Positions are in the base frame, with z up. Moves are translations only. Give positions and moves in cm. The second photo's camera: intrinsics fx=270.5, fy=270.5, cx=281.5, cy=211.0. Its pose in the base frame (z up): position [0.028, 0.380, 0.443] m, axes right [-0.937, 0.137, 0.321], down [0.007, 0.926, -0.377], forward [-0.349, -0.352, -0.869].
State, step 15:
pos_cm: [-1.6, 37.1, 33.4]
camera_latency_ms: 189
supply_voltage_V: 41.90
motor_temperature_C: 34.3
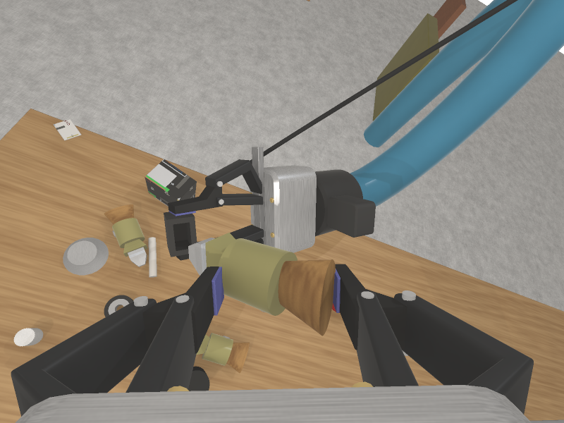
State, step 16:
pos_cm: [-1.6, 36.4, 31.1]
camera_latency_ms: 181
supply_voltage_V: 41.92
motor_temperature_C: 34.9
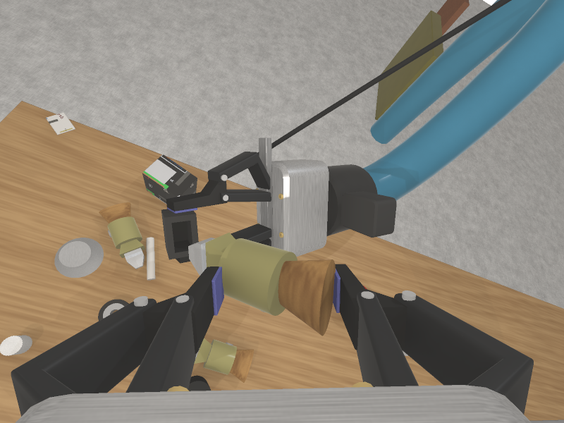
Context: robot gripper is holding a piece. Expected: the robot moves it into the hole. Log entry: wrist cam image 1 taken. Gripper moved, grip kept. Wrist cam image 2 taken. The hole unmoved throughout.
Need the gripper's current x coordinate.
-1.6
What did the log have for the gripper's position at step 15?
[-1.6, 37.1, 33.4]
